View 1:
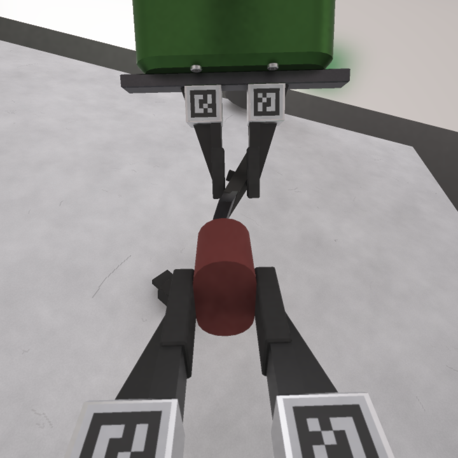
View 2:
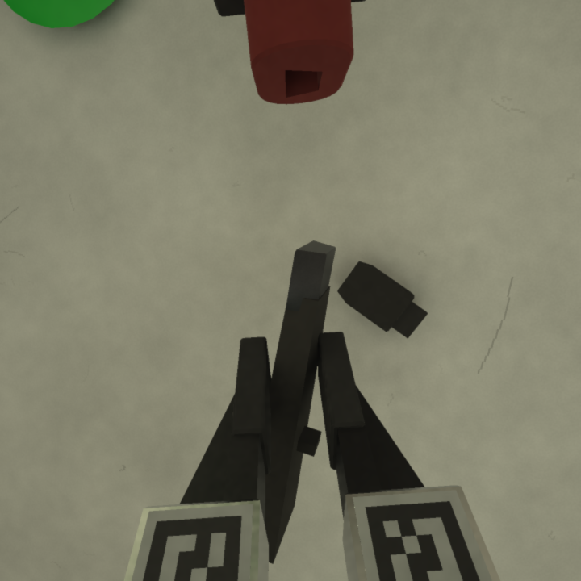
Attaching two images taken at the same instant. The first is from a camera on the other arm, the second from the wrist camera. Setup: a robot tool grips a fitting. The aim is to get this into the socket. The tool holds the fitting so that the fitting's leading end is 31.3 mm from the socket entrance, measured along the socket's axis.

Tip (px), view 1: (221,212)
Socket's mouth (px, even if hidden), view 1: (223,259)
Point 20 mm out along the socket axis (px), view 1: (222,227)
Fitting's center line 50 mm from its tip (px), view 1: (242,178)
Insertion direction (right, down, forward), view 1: [0.03, 0.56, -0.83]
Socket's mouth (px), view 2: (302,83)
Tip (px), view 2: (318,247)
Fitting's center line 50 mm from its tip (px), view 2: (282,443)
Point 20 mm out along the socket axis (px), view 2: (311,191)
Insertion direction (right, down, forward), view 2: [-0.10, -0.98, -0.20]
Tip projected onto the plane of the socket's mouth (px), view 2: (304,83)
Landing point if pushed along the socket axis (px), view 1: (222,259)
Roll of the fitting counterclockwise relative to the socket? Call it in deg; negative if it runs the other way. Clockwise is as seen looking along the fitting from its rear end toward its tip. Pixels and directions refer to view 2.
17
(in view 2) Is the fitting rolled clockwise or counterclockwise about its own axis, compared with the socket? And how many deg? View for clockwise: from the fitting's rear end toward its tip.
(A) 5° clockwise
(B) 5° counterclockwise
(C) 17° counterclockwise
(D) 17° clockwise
C
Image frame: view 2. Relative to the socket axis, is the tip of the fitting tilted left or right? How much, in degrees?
Right, 15°
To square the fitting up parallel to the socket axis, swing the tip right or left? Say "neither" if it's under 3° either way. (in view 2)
Left
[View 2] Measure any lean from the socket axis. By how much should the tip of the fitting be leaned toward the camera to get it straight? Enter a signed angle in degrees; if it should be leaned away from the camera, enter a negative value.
-6°
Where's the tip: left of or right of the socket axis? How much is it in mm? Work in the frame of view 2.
Right, 0.3 mm
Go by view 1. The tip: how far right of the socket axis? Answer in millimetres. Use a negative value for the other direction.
-0.3
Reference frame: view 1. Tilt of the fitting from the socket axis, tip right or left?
Left
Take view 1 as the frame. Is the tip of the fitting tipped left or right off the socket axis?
Left
